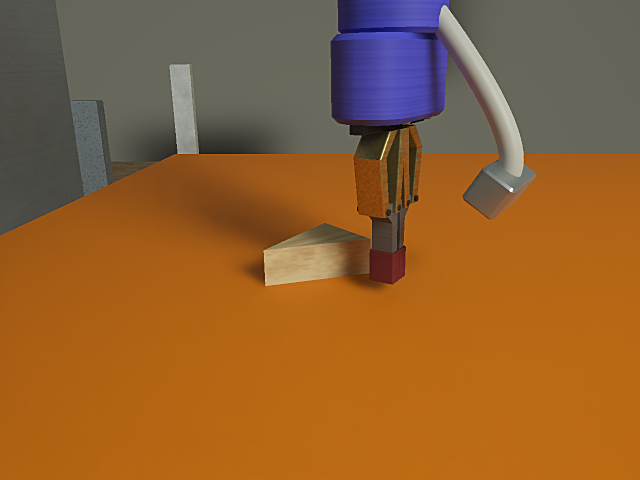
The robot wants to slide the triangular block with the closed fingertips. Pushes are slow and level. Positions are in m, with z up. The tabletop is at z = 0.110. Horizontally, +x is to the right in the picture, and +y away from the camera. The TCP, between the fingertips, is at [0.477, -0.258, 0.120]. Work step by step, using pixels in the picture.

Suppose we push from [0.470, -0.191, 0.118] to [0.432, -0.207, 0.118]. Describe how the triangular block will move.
Center of mass: [321, 253]
Path: [369, 250] to [323, 258]
Looking along the push, its line passes 0.006 m right of the center of mass.
Pushing on the right turns it counterclockwise.
Answer: It slides, and turns counterclockwise by about 20° (seen from above).
